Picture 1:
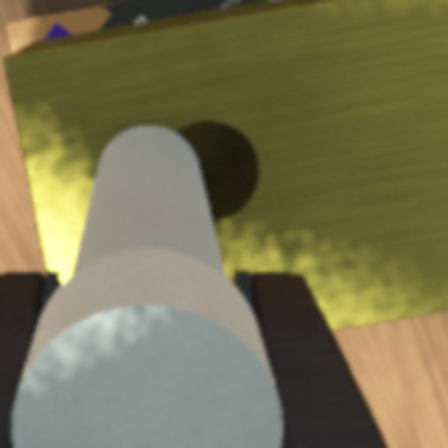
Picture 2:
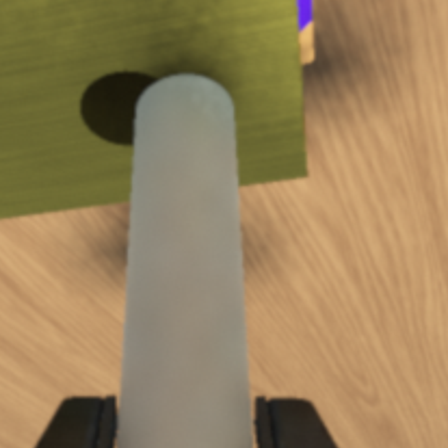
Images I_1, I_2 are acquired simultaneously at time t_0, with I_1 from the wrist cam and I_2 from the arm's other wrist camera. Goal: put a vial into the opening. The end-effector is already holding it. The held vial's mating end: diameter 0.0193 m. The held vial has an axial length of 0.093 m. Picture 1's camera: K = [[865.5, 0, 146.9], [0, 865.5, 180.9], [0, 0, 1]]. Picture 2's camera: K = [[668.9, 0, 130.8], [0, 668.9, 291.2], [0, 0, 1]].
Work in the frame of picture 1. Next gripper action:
Move the vial 11 mm right. Then push it straight in.
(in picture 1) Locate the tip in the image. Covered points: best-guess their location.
(148, 174)
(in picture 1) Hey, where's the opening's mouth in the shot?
(207, 172)
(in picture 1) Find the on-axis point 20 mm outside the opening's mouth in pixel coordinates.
(215, 197)
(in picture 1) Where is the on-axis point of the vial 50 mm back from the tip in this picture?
(148, 263)
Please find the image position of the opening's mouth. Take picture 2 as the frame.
(128, 110)
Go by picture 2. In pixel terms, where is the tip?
(184, 111)
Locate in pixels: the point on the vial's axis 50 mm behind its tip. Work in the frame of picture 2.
(184, 327)
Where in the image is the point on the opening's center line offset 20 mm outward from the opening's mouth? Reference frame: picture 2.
(123, 186)
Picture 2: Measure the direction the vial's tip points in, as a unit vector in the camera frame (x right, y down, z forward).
[0.04, -0.83, 0.55]
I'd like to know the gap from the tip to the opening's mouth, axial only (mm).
1 mm
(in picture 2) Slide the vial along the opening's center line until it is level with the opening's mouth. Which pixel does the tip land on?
(184, 108)
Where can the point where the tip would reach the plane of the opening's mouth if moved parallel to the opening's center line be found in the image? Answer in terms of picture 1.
(148, 173)
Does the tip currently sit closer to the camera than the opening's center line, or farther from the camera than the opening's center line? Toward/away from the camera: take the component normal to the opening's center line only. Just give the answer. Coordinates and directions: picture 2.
closer
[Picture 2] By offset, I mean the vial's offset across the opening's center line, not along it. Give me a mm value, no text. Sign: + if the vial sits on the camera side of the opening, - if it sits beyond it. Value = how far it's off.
1
